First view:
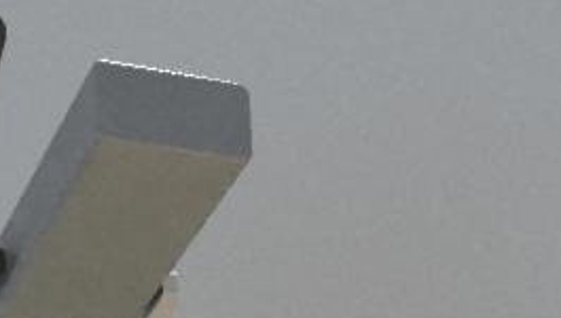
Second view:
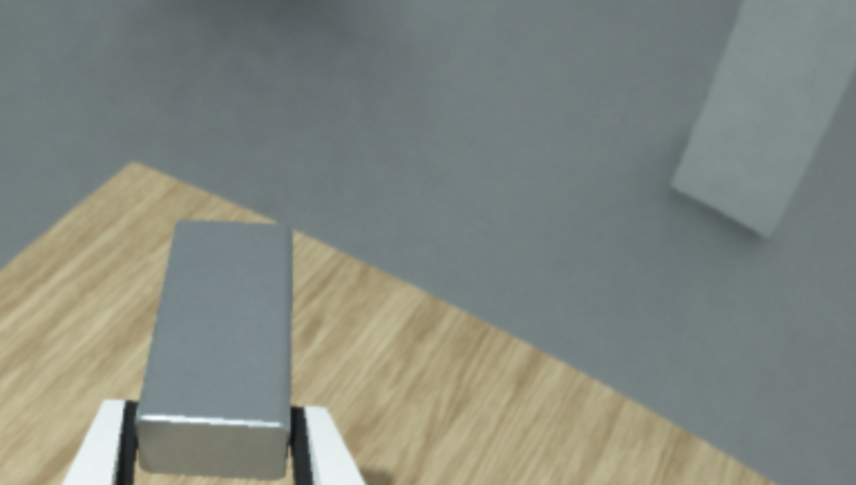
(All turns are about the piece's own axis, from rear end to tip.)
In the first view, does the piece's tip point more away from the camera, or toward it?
toward
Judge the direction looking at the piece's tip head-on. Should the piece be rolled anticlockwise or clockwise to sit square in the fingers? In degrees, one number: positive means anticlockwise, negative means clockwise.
2.5
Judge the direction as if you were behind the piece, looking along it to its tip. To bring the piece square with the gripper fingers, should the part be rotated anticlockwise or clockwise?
clockwise
